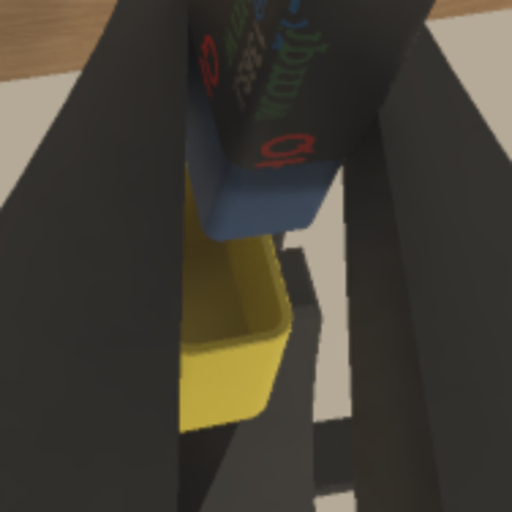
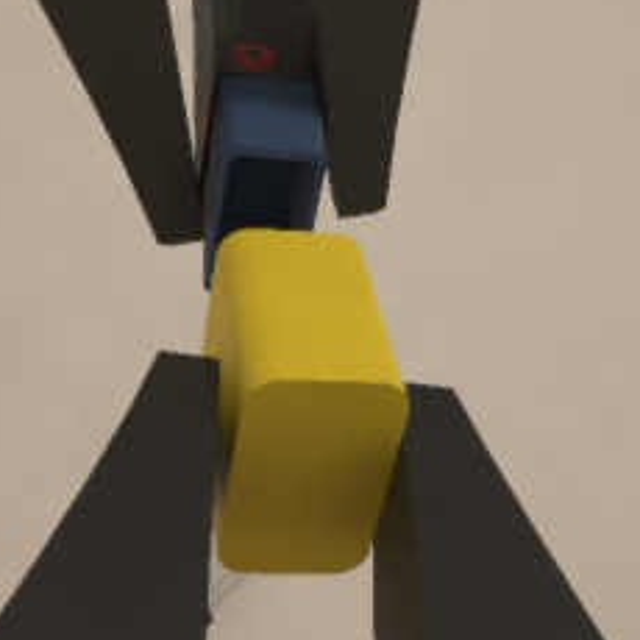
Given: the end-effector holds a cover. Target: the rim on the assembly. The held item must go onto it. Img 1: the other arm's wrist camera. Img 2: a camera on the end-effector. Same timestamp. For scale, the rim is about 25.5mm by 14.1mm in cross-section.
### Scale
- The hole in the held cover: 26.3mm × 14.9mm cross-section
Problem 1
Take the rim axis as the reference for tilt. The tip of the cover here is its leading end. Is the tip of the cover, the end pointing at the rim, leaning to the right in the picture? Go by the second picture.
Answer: No

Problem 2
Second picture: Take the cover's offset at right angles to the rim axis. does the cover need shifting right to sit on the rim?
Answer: no

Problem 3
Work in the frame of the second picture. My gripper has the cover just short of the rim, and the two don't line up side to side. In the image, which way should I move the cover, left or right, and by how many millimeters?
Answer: Left, 0.7 mm

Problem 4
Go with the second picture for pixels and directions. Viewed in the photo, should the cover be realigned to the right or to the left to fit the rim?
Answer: Left

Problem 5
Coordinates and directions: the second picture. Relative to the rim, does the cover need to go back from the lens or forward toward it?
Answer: Back from the lens, 2.4 mm.

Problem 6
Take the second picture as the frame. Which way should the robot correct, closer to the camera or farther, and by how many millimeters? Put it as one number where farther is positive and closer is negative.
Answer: +2.4 mm

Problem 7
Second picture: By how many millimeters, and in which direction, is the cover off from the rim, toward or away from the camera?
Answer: 2.4 mm toward the camera
